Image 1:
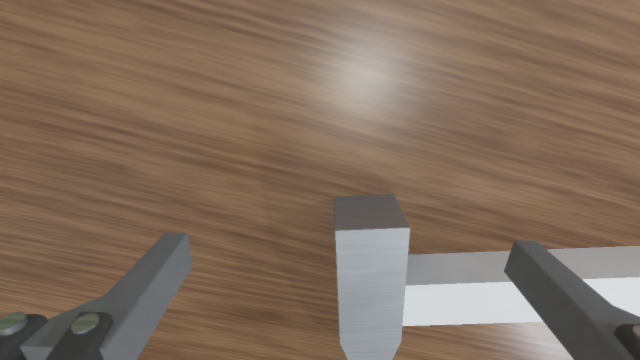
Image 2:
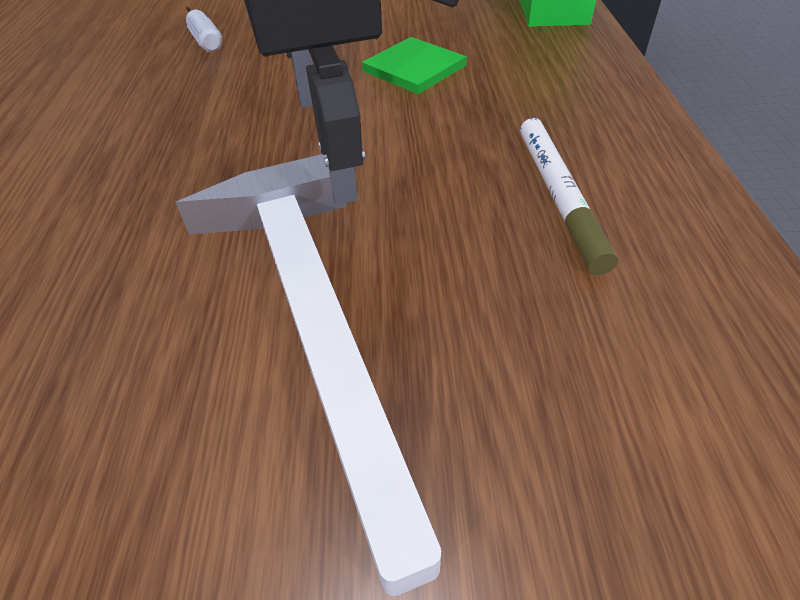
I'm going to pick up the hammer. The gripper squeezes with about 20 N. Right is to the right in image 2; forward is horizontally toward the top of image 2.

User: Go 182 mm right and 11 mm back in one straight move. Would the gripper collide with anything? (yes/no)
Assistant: no
